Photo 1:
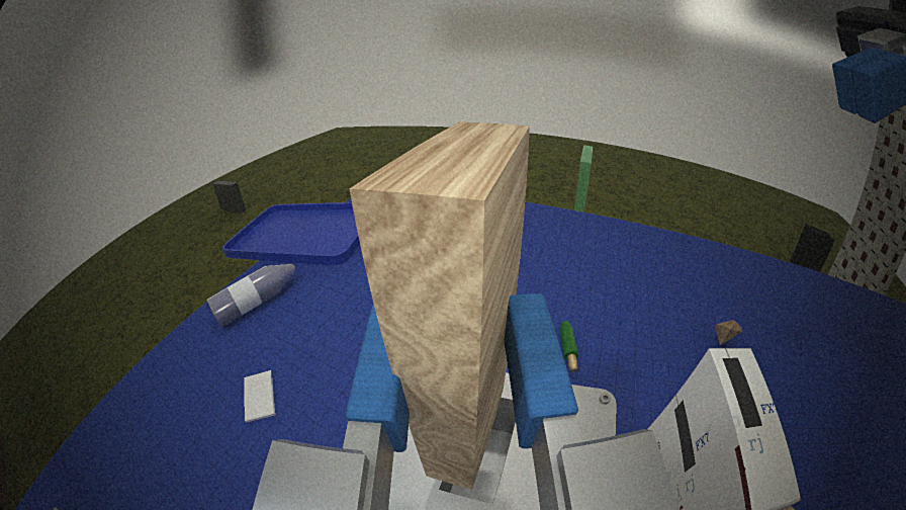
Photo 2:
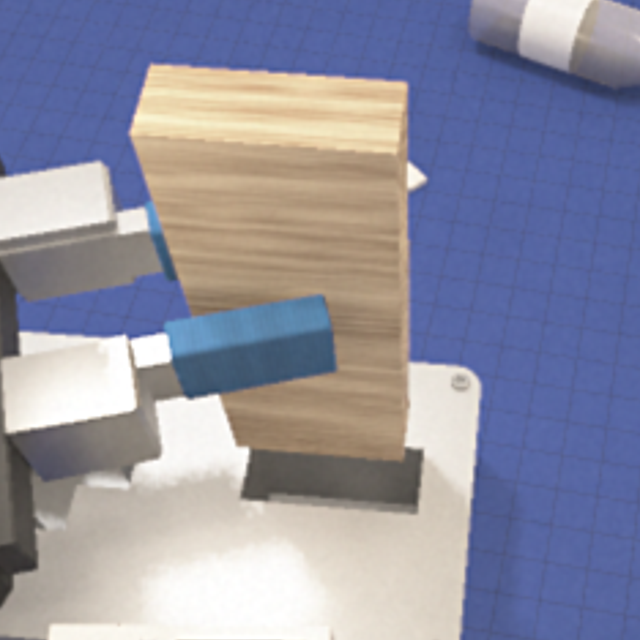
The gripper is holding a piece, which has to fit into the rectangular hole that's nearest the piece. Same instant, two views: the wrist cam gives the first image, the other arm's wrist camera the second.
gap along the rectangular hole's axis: 13.3 mm
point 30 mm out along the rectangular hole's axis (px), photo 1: [486, 406]
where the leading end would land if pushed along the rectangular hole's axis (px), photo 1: [468, 444]
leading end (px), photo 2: [323, 427]
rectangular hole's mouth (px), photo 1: [483, 443]
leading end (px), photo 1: [468, 430]
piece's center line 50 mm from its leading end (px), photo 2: [301, 292]
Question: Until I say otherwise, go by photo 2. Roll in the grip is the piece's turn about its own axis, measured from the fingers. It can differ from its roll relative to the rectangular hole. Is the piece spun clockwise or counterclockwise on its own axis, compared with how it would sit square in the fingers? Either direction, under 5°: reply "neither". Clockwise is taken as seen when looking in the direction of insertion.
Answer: clockwise
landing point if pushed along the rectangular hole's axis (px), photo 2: [328, 455]
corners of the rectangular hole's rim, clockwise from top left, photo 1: [475, 391], [520, 401], [492, 504], [438, 489]
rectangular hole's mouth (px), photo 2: [333, 473]
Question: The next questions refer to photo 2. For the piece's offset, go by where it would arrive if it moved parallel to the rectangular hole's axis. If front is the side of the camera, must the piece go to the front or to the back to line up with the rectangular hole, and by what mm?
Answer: To the front, 5.7 mm.
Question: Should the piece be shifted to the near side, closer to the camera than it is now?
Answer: Yes
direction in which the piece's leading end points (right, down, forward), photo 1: [0.03, 0.83, 0.56]
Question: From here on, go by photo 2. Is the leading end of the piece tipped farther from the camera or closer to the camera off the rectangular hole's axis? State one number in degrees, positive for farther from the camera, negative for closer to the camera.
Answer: 0
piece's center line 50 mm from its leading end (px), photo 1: [468, 337]
